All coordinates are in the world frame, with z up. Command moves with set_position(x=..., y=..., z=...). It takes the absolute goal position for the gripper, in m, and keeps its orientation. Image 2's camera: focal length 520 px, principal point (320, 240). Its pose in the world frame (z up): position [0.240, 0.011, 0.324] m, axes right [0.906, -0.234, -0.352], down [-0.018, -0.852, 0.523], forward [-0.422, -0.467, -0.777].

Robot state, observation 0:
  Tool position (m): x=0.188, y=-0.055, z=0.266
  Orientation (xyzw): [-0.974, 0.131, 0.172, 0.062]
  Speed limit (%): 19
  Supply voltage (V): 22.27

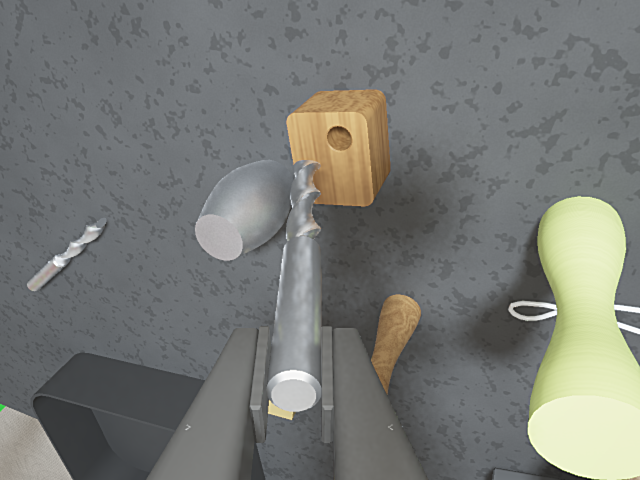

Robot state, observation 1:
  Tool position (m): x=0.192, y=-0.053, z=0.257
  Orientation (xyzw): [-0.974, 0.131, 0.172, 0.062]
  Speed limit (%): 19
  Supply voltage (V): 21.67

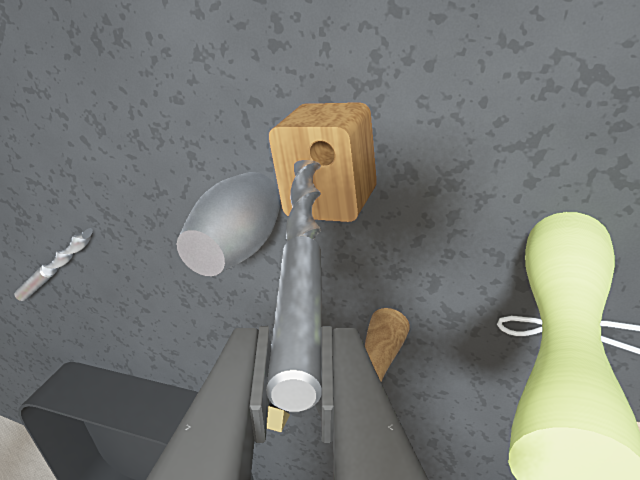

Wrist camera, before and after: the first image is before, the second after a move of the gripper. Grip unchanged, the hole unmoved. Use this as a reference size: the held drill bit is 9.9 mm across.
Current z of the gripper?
0.257 m
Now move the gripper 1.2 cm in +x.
set_position(x=0.204, y=-0.053, z=0.257)
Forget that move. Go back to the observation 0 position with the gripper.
set_position(x=0.188, y=-0.055, z=0.266)
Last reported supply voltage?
21.67 V
